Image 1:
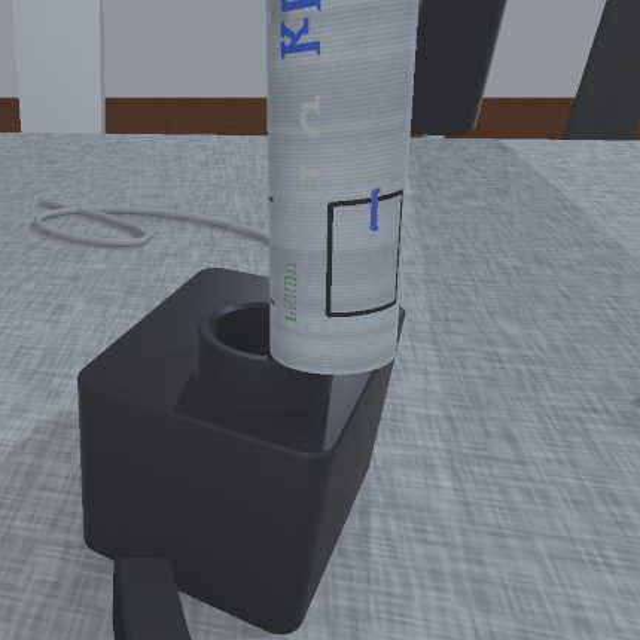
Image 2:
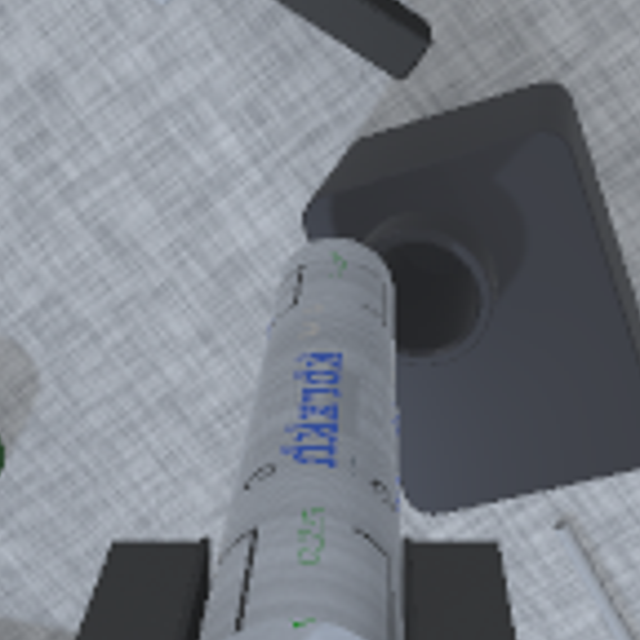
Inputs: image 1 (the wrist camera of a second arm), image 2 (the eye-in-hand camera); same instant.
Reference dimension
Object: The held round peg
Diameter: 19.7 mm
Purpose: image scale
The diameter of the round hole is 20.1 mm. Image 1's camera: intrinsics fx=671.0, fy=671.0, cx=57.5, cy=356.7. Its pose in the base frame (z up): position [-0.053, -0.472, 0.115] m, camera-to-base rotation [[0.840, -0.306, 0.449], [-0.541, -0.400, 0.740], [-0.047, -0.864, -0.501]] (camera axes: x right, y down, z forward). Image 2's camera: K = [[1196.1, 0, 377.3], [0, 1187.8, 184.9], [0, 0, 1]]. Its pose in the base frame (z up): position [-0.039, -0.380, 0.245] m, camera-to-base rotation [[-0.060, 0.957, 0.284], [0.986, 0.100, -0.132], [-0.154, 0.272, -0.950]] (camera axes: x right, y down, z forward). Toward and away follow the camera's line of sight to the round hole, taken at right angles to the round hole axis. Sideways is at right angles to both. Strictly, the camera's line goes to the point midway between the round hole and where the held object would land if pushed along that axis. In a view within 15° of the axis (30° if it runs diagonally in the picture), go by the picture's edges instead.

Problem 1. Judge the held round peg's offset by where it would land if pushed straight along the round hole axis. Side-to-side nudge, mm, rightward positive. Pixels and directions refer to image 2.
13.5 mm
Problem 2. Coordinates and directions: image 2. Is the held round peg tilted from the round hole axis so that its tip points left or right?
Left
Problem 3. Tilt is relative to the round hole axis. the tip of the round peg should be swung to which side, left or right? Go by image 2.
right
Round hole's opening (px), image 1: [267, 327]
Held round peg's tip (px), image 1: [331, 349]
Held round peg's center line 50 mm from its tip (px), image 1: [339, 24]
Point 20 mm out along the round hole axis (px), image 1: [280, 224]
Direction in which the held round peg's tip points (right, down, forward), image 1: [0.13, 0.91, 0.38]
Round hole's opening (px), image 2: [418, 299]
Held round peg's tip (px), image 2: [335, 291]
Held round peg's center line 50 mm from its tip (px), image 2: [322, 430]
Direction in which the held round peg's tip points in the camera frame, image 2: [0.00, -0.28, 0.96]
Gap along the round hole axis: 1.7 mm
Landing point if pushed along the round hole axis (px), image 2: [337, 288]
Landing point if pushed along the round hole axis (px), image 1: [329, 358]
